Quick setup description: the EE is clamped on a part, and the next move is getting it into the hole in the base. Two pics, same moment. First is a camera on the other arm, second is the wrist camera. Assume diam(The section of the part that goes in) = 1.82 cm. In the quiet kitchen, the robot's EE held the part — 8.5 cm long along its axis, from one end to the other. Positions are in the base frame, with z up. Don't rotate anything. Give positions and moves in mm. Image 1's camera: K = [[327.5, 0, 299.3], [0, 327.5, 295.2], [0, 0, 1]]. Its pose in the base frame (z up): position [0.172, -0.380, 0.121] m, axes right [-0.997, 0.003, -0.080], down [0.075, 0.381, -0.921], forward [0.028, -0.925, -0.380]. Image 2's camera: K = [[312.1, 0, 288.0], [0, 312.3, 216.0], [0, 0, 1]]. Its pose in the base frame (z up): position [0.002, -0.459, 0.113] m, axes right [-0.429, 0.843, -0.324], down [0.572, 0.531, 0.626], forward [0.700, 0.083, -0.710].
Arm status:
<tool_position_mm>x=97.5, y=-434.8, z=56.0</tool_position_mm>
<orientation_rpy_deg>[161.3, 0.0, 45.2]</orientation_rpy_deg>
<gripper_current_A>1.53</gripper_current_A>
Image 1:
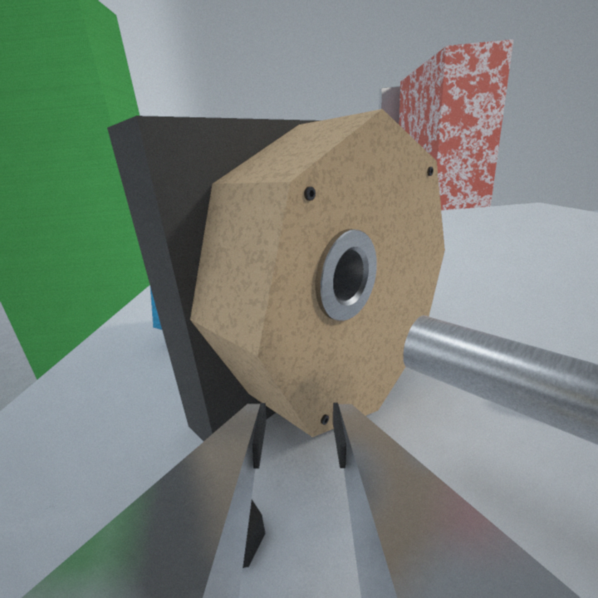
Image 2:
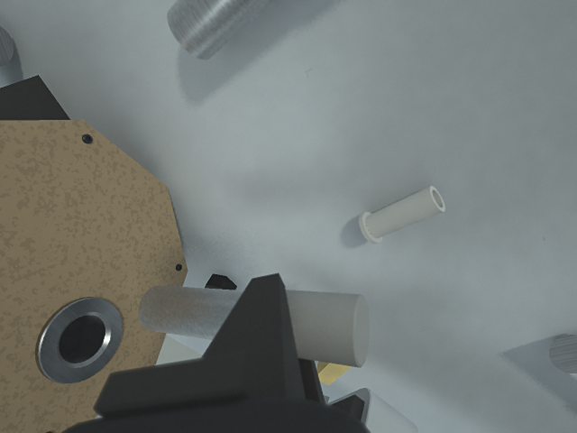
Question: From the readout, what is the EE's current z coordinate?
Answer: 56.0
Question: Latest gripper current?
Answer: 1.53 A
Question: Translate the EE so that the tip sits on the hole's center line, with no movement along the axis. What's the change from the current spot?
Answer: x=0.3, y=0.3, z=18.2
